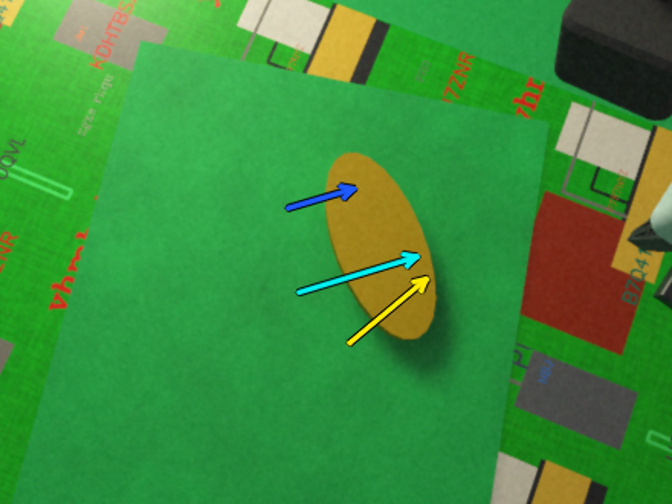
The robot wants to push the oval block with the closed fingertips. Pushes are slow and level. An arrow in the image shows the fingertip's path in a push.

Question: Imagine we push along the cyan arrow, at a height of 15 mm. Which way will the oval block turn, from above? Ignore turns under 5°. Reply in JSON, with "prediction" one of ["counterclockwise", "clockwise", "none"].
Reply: {"prediction": "counterclockwise"}
